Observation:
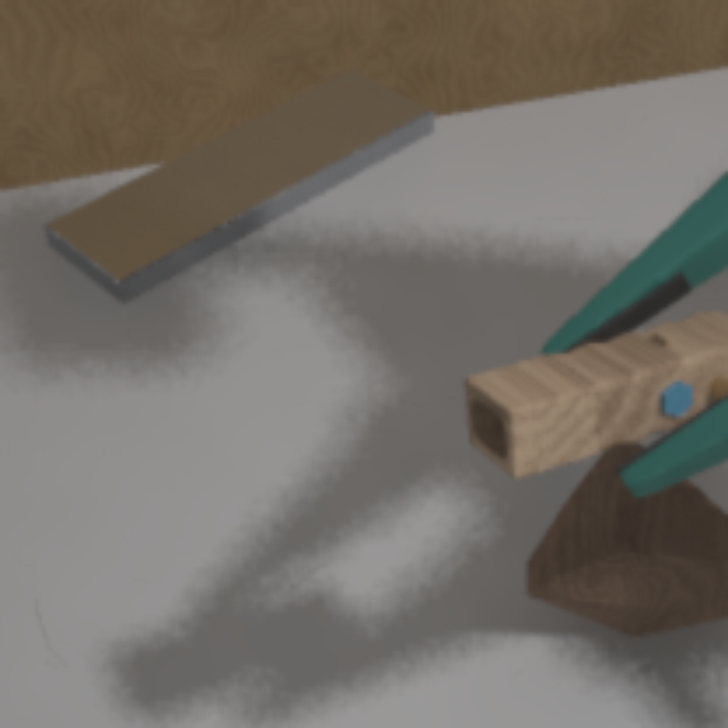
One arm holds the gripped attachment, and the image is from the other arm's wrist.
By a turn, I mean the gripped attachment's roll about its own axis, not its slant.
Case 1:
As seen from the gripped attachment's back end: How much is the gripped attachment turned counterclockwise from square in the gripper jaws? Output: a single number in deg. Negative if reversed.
-28.3

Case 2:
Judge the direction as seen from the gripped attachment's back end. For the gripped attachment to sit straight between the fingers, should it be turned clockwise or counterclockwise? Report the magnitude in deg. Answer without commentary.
Counterclockwise, 28.3°

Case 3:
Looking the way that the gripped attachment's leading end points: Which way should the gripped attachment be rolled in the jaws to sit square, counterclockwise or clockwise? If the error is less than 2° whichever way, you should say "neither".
Counterclockwise

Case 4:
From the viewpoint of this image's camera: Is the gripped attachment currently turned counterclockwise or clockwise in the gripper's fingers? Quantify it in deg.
Counterclockwise, 28.3°
